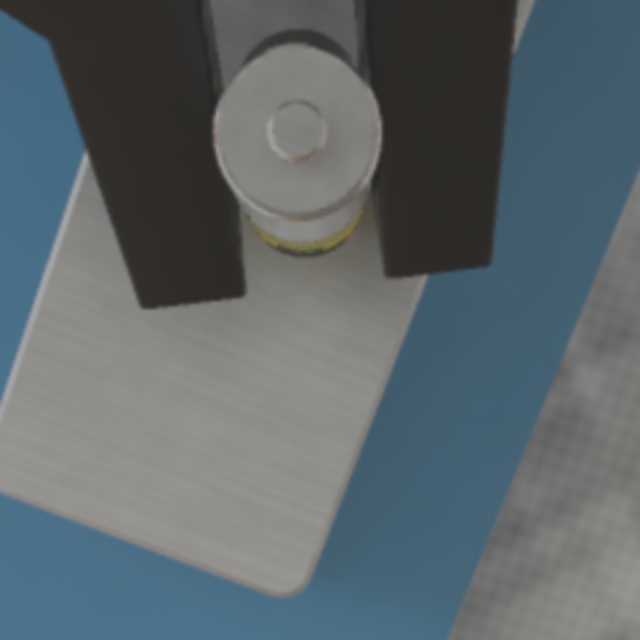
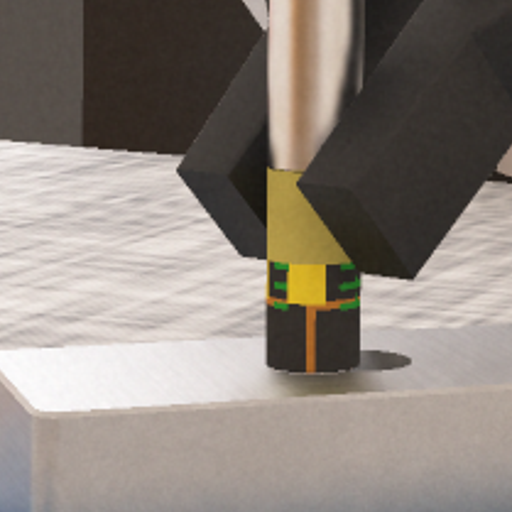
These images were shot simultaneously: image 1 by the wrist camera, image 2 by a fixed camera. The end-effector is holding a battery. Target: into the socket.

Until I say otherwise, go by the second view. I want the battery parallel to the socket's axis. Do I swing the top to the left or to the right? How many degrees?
1 degree right
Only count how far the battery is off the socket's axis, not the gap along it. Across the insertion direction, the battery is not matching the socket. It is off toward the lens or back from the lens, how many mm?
Toward the lens, 5.4 mm.
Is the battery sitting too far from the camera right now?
No
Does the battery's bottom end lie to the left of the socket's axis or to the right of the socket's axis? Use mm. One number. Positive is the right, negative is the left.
-5.7
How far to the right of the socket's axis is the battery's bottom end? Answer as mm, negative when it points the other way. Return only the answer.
-5.7
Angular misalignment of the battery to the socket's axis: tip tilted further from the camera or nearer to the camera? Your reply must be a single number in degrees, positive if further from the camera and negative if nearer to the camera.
-2
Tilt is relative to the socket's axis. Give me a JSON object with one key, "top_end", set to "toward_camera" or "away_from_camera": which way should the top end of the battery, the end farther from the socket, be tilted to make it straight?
{"top_end": "toward_camera"}
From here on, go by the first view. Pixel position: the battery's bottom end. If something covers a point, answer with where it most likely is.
[304, 194]
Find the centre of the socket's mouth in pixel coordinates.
[299, 99]
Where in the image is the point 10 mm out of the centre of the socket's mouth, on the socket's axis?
[302, 84]
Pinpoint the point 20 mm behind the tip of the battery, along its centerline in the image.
[302, 171]
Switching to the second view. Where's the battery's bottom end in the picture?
[312, 366]
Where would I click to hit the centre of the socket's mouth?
[363, 360]
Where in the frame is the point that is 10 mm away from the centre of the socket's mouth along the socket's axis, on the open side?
[365, 274]
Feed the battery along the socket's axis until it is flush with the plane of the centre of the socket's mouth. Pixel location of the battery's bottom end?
[312, 369]
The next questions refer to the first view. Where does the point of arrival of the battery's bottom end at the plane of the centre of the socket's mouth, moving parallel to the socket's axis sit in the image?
[304, 195]
